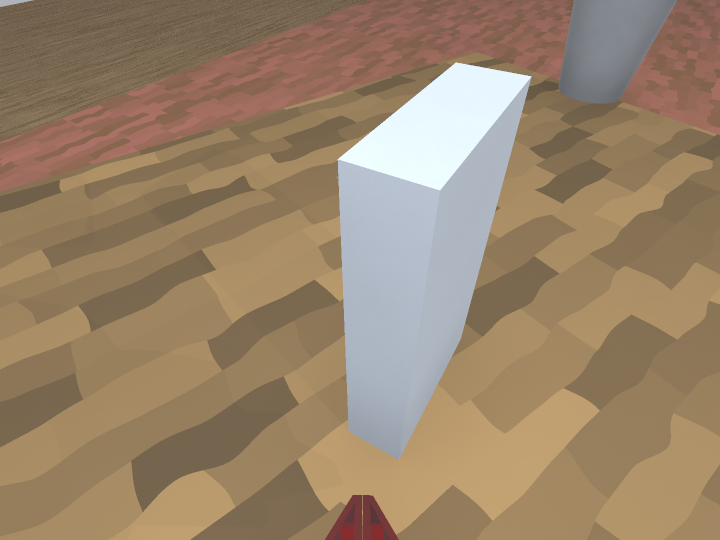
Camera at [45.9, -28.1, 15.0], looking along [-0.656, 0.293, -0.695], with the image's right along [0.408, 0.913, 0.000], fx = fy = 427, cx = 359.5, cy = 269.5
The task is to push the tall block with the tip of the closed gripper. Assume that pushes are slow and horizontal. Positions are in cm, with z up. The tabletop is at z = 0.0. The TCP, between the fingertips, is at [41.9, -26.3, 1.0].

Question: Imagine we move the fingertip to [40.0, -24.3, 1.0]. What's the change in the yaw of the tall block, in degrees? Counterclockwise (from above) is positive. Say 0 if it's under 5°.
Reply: 0

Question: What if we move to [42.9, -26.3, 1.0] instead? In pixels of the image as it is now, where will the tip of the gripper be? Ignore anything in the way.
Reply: [377, 537]

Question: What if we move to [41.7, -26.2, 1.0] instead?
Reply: [362, 495]
